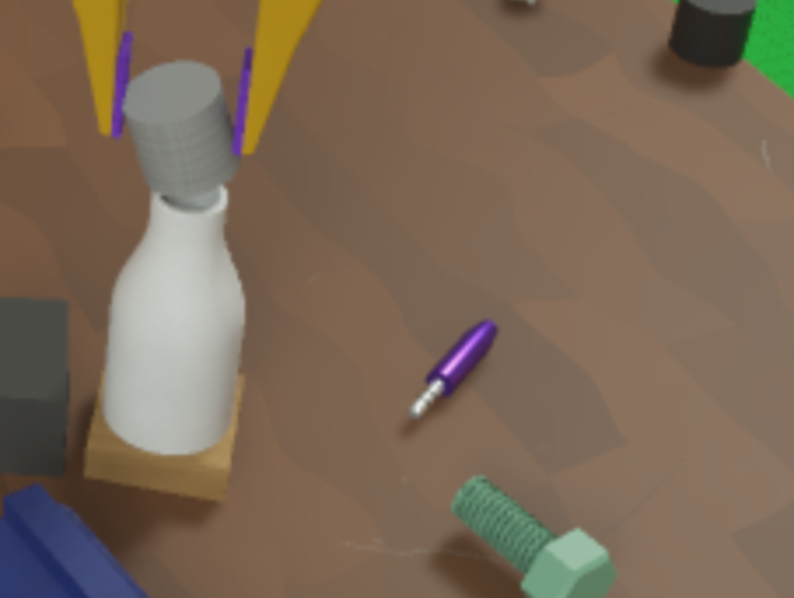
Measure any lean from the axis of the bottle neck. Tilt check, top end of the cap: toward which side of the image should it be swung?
Right
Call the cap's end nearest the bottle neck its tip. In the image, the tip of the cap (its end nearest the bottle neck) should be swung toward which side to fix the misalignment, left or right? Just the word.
left
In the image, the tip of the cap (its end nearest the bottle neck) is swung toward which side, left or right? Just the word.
right
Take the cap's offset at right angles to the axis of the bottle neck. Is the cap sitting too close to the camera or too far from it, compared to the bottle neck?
Too far
